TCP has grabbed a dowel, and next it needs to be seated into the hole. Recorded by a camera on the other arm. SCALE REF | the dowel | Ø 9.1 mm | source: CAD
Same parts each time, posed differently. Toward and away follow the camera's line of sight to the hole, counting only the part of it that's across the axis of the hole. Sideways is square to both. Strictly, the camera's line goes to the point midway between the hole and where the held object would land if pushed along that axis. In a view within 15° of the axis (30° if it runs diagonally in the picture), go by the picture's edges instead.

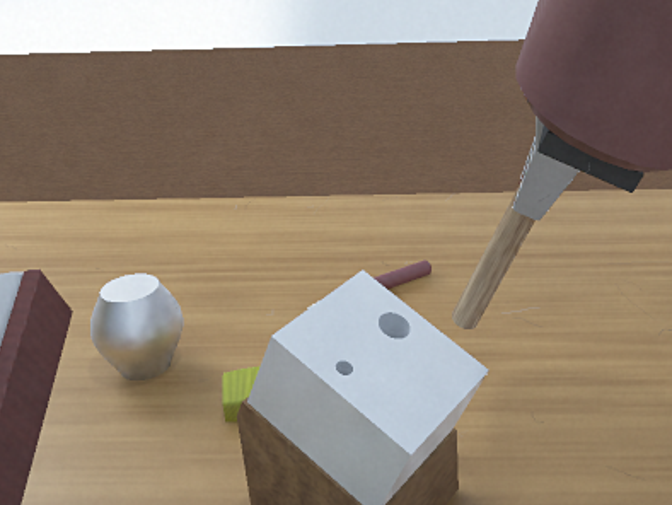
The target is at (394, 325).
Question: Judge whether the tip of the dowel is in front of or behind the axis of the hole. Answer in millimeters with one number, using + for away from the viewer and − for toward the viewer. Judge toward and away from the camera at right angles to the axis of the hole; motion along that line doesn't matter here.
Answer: 16.8
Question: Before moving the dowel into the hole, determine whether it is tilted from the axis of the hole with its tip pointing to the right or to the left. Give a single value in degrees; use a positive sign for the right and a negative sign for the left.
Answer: 1
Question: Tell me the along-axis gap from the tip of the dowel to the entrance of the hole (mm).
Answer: 0.2 mm

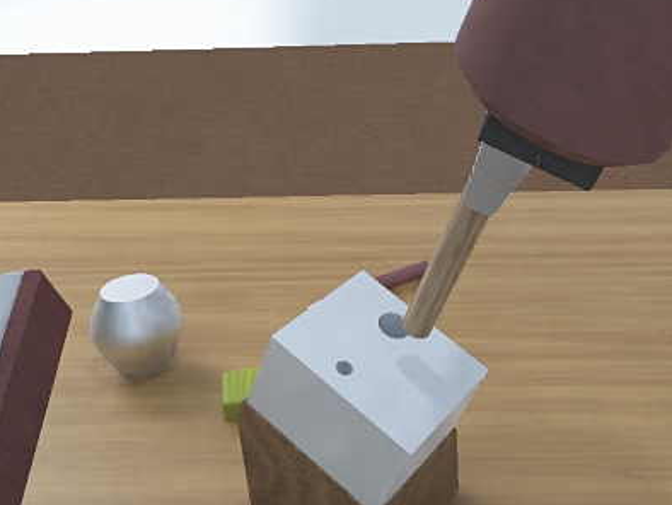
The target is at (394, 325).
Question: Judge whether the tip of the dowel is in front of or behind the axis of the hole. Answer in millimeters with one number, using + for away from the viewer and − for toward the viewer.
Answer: -10.9
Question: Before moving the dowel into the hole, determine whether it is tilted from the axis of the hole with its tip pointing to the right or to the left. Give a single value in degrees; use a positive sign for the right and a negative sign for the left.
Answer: 1
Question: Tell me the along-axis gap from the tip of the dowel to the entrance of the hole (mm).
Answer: 13.2 mm

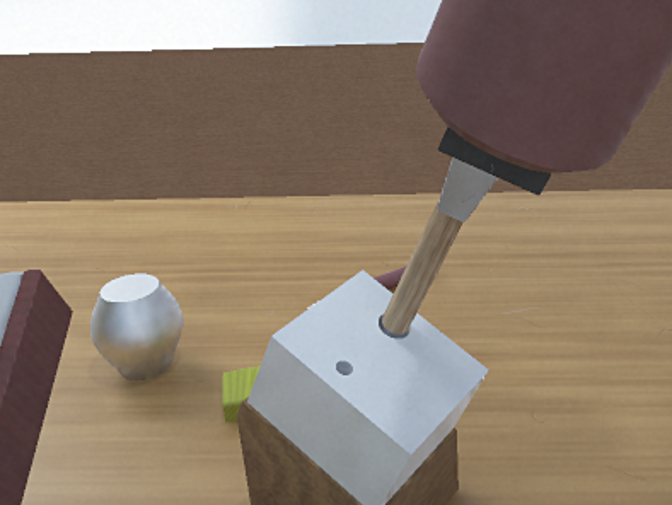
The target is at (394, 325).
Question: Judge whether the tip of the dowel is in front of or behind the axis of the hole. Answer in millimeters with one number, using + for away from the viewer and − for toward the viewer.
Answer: 0.0
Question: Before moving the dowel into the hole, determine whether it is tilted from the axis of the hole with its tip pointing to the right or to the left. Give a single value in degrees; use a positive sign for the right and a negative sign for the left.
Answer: 0
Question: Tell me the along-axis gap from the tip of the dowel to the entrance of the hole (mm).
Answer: 0.1 mm

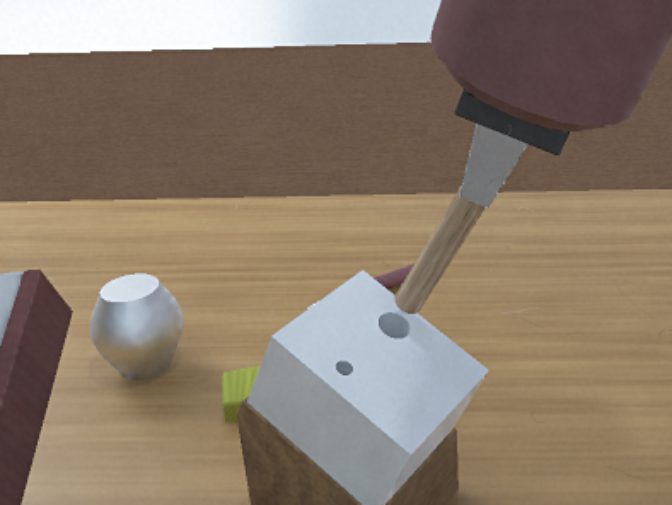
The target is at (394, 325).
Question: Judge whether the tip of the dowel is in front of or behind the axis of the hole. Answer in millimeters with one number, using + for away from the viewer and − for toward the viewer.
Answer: 4.9
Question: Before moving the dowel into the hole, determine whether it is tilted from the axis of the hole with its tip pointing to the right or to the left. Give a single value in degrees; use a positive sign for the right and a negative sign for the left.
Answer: -4
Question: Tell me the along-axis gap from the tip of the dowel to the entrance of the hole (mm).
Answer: 5.7 mm

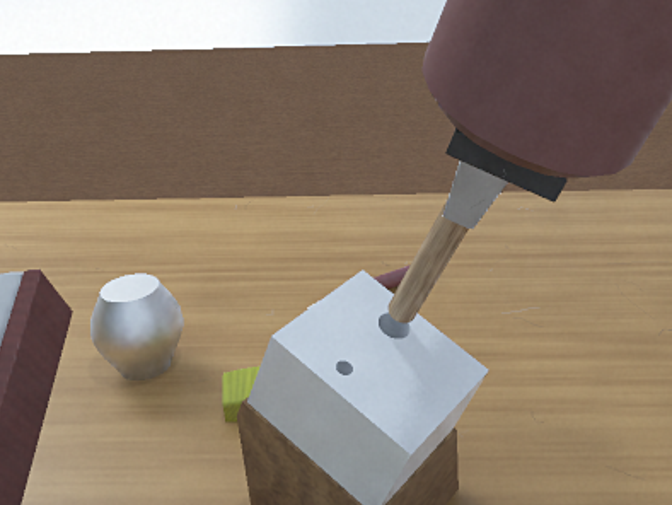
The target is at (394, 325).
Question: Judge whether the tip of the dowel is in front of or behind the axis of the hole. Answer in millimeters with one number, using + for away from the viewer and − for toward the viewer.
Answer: -0.7
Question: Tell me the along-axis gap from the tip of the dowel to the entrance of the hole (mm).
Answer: 7.0 mm

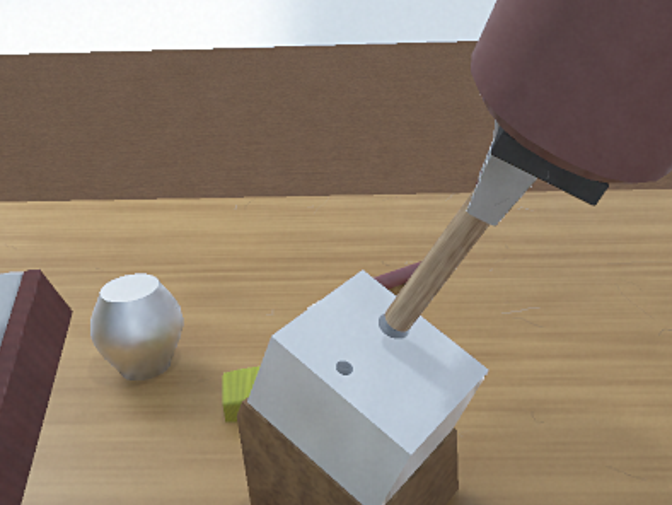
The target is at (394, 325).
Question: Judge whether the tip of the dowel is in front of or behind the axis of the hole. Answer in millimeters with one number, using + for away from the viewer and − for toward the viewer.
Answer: -6.0
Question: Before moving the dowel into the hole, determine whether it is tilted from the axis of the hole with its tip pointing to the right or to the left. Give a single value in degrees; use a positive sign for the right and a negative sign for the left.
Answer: -8
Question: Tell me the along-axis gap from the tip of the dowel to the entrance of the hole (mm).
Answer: 7.9 mm

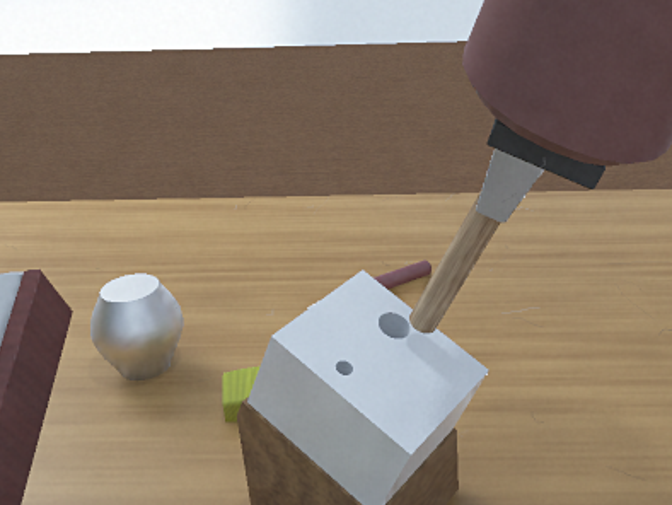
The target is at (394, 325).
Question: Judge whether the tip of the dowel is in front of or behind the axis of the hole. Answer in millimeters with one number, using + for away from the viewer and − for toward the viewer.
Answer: -1.4
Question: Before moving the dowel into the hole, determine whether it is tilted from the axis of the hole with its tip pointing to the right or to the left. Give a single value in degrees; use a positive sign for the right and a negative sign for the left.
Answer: -2
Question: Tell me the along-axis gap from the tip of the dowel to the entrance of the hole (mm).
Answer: 7.3 mm

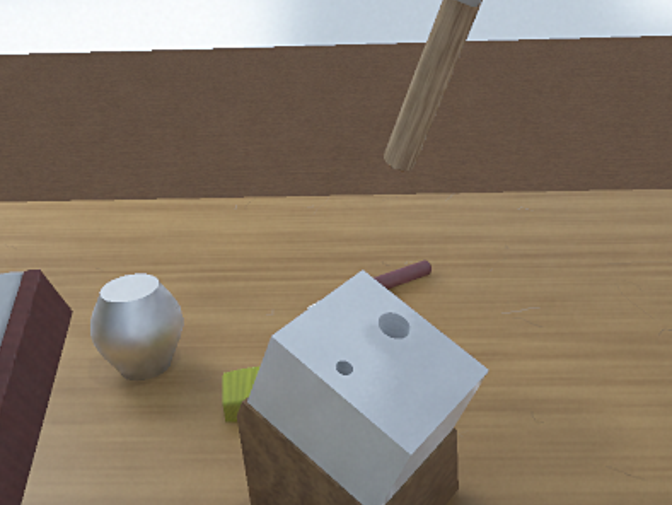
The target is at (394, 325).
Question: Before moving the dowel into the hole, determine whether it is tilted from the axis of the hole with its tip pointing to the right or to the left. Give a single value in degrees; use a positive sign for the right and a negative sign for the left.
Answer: 1
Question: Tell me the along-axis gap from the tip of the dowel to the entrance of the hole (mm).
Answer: 57.3 mm
